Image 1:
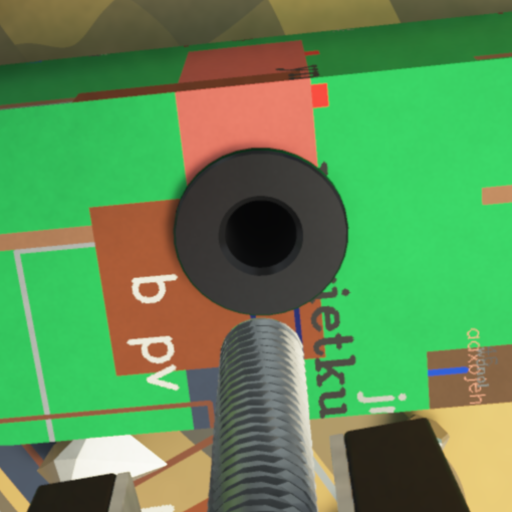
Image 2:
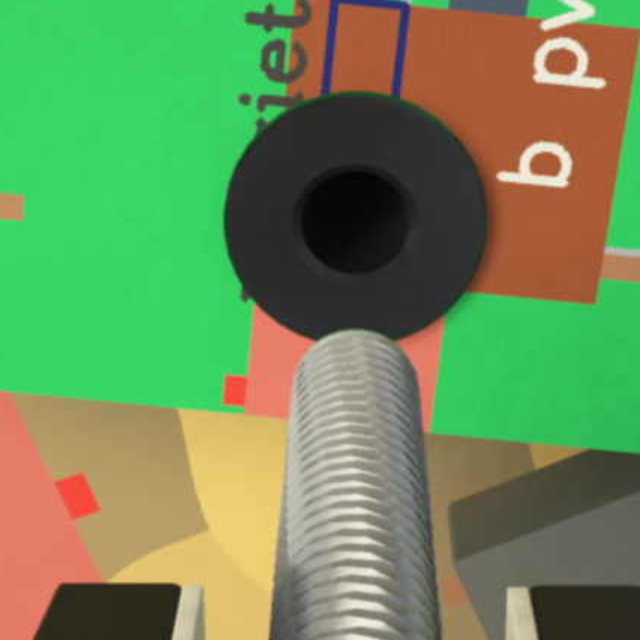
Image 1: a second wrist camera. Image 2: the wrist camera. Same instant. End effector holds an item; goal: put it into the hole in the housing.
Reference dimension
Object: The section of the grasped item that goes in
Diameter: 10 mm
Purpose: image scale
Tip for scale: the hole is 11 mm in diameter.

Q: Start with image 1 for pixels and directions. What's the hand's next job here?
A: It's lined up and straight, so guide it straight in.
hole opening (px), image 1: (260, 236)
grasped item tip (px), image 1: (261, 354)
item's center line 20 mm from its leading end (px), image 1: (262, 441)
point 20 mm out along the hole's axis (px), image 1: (261, 286)
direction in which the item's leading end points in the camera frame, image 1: [0.02, -0.35, 0.94]
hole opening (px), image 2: (355, 226)
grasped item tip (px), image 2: (355, 385)
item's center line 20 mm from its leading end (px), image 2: (355, 507)
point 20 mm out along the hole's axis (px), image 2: (354, 294)
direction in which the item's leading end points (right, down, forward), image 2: [0.02, -0.35, 0.94]
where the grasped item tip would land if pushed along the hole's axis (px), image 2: (356, 224)
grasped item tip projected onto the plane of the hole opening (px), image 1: (260, 237)

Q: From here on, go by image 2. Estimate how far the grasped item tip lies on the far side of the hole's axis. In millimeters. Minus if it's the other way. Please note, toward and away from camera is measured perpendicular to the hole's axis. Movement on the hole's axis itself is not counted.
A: -0.2
